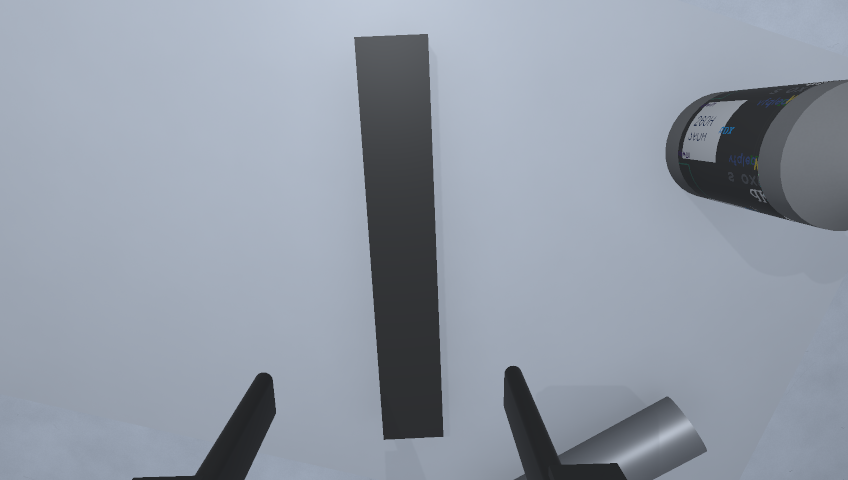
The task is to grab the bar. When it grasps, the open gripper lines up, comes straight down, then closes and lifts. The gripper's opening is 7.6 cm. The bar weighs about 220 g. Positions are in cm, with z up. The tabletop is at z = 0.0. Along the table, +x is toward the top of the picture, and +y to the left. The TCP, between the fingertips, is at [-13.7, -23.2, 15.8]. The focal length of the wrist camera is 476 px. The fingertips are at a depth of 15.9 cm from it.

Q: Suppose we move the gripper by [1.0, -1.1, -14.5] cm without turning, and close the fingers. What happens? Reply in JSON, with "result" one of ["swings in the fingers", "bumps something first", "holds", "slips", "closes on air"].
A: {"result": "holds"}

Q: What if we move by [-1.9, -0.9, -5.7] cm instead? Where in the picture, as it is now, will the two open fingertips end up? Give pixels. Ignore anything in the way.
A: [332, 361] and [498, 357]

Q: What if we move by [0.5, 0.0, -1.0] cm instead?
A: [282, 365] and [498, 359]

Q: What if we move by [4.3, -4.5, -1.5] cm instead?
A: [410, 256] and [630, 251]

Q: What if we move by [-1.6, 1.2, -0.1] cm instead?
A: [244, 435] and [466, 428]

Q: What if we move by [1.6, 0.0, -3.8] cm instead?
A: [299, 306] and [487, 301]

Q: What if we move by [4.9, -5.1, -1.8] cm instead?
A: [428, 237] and [646, 232]

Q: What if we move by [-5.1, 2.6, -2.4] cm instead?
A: [237, 473] and [424, 467]
